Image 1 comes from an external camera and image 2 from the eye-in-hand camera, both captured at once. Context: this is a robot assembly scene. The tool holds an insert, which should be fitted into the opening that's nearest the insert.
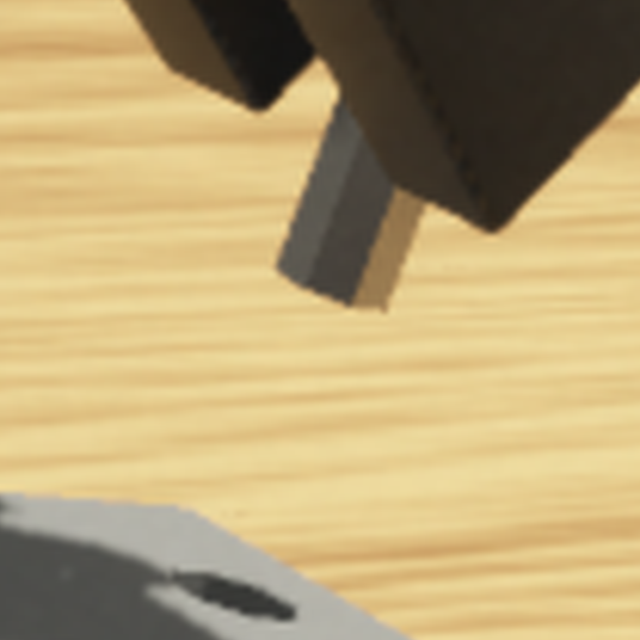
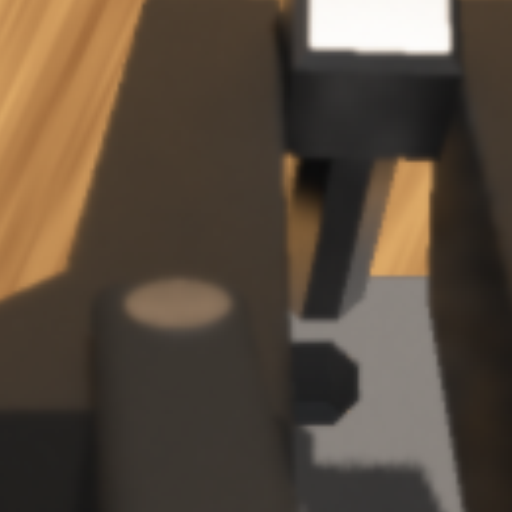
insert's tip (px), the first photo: [331, 286]
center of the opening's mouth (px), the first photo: [232, 593]
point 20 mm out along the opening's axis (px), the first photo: [338, 259]
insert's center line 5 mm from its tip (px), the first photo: [362, 202]
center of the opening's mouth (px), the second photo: [312, 382]
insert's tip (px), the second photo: [318, 280]
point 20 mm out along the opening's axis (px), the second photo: [319, 272]
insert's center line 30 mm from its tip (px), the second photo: [363, 66]
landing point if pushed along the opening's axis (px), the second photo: [312, 381]
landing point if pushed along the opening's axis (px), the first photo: [233, 593]
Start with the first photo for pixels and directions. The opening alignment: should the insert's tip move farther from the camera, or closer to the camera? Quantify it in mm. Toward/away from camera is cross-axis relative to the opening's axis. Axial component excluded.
0 mm
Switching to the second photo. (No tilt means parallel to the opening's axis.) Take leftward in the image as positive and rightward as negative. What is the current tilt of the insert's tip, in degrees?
4°
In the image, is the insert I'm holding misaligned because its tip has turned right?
No
